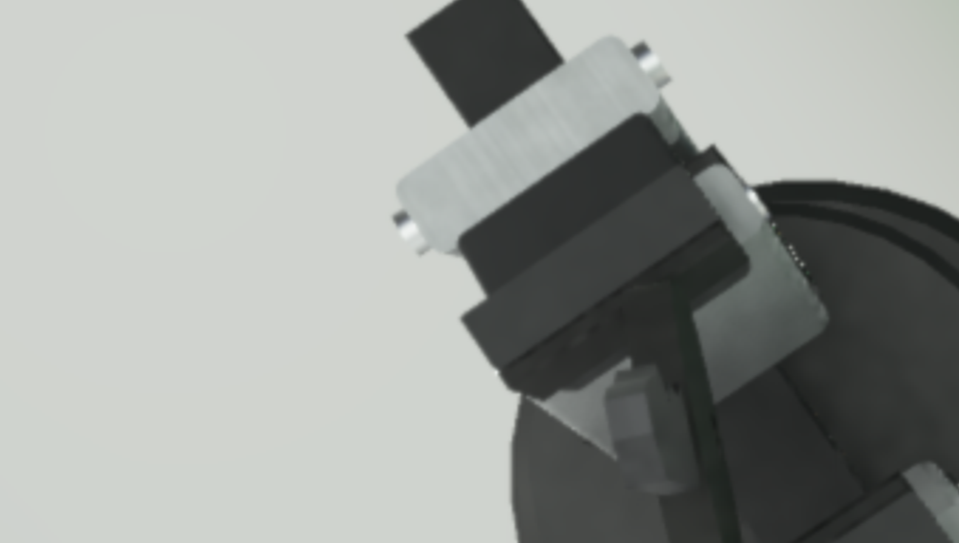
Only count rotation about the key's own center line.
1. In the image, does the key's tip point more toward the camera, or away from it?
Toward
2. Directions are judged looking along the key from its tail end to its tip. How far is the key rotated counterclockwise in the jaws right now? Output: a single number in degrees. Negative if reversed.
23
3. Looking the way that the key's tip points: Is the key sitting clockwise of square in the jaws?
No
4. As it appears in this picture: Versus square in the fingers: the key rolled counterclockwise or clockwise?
Clockwise
